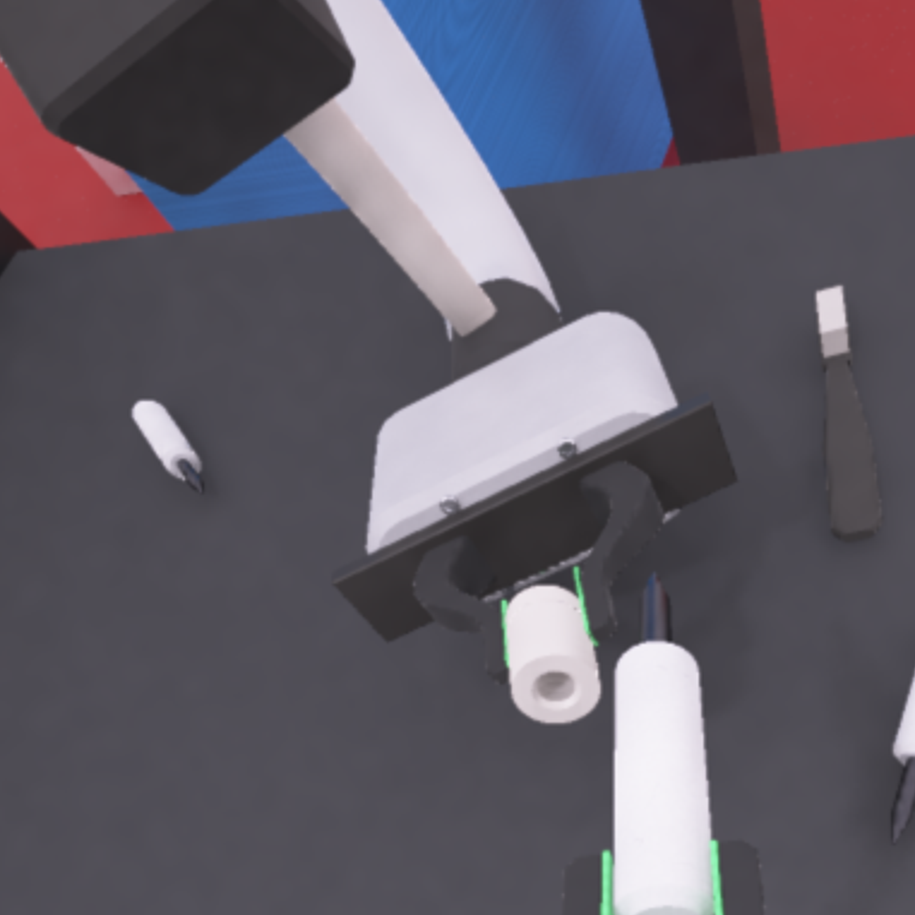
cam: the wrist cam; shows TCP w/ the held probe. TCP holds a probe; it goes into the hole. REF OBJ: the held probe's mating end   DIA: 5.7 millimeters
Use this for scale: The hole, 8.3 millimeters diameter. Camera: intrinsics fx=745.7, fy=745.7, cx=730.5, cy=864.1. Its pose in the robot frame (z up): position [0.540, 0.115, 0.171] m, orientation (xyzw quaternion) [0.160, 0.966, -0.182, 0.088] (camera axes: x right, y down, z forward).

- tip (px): (654, 574)
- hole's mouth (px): (556, 690)
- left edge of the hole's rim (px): (537, 693)
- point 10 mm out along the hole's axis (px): (560, 721)
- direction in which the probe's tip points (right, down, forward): [-0.08, -0.83, 0.55]
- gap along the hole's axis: 2.2 mm
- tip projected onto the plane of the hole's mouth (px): (652, 567)
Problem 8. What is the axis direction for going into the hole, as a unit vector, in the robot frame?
[0.00, -0.98, -0.22]
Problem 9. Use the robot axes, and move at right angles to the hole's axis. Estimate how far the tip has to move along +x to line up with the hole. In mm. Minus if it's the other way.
+29.8
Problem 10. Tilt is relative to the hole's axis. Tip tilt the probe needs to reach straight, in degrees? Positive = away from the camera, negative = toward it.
+2.4°
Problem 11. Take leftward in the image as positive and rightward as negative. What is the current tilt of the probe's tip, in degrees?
-8.4°
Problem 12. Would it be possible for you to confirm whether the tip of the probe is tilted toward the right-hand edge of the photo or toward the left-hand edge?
It is tilted toward the right-hand edge.
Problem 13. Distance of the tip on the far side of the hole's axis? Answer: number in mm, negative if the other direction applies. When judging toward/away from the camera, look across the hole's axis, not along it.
-25.5
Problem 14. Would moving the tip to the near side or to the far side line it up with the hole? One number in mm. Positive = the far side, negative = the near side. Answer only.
+25.5
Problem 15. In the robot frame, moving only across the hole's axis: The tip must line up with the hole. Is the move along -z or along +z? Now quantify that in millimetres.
-z, 17.8 mm
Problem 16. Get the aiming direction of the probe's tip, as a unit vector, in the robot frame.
[-0.15, -0.96, -0.22]
